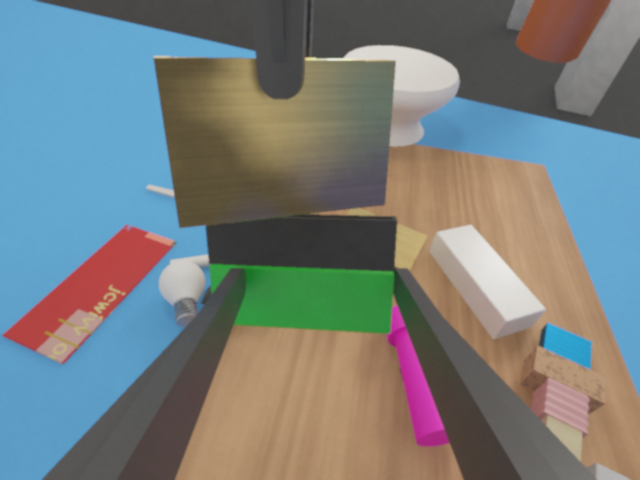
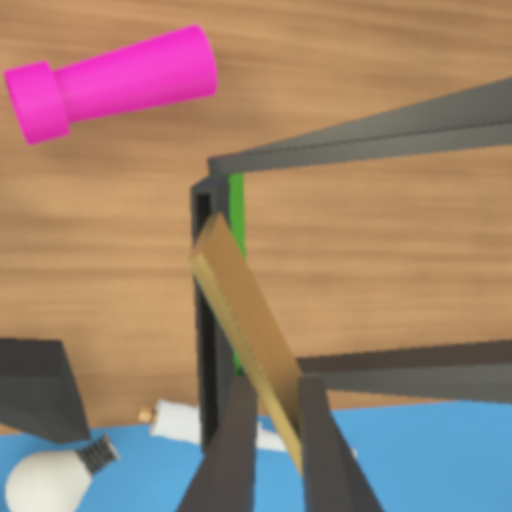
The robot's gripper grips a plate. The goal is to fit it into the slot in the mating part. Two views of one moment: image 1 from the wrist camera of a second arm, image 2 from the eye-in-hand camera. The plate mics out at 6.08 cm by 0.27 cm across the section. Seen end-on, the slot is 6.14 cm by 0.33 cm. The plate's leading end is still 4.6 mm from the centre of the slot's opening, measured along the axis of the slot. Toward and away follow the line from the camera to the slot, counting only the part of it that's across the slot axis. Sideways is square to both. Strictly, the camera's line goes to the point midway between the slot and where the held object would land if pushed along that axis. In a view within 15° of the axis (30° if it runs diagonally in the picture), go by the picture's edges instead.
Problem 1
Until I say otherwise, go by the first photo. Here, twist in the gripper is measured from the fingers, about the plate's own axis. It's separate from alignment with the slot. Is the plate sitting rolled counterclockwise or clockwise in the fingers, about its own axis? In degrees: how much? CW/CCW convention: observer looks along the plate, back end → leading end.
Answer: counterclockwise, 25.1 deg

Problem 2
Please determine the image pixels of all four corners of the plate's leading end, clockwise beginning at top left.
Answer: (179, 225), (381, 202), (385, 205), (179, 228)

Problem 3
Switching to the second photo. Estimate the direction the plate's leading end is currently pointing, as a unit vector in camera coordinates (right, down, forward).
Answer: [0.02, -0.25, 0.97]

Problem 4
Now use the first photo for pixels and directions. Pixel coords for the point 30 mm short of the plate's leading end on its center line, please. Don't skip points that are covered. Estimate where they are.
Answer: (286, 106)

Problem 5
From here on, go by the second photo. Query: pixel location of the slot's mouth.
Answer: (208, 327)

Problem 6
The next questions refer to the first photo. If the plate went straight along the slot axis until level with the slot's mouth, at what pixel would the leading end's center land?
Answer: (289, 229)

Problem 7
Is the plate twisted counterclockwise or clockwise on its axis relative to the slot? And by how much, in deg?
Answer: counterclockwise, 25.1 deg

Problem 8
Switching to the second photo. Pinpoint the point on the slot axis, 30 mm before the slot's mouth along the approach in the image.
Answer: (178, 379)

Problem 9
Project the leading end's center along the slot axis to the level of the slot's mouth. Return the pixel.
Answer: (279, 331)

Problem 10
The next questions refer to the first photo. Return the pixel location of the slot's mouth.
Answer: (299, 215)

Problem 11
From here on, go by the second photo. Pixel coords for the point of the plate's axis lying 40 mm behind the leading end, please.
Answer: (278, 415)

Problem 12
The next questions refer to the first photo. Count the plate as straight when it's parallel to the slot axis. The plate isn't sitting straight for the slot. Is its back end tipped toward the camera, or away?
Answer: Toward

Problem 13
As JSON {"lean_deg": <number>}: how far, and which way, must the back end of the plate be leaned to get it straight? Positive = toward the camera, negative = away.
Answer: {"lean_deg": -6.1}

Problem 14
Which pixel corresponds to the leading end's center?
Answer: (289, 214)

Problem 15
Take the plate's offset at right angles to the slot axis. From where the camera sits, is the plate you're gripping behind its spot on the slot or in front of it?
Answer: In front

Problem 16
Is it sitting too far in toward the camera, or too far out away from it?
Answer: Too far in toward the camera

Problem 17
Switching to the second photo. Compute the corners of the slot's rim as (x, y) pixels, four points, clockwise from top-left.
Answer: (195, 193), (210, 193), (219, 450), (205, 449)

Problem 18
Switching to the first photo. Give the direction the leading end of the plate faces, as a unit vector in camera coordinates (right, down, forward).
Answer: [0.00, 0.92, 0.39]

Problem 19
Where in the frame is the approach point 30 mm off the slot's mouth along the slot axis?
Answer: (298, 122)

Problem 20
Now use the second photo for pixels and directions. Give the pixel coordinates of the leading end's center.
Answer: (277, 338)

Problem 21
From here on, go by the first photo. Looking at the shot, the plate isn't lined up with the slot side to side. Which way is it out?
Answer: Left

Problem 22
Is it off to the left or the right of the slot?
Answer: left

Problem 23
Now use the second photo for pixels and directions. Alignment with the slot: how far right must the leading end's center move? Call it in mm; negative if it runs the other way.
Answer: -15.1

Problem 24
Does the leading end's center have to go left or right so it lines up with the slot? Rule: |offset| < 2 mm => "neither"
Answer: left

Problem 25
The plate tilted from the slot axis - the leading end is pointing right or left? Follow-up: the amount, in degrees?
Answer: left, 5.1 deg

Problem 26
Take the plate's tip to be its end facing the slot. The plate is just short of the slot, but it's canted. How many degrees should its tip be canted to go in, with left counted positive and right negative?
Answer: -5.1°
